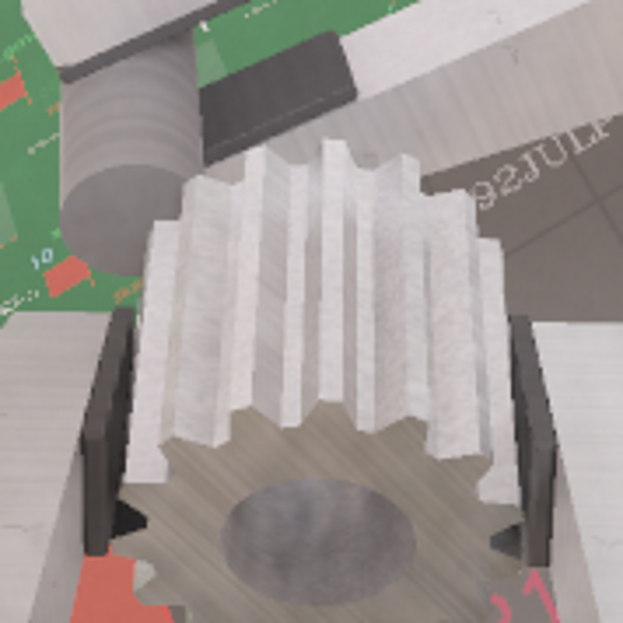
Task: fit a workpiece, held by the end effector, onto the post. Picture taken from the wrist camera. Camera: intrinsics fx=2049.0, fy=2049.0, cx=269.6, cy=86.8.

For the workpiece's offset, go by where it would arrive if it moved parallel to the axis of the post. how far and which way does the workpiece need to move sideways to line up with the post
13 mm left
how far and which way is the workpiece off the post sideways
13 mm right
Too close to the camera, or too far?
Too far.
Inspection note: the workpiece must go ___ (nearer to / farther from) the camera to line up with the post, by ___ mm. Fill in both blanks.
Nearer to, 3 mm
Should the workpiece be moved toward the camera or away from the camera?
toward the camera
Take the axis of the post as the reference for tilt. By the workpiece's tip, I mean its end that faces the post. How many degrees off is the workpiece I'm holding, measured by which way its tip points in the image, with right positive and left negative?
6°
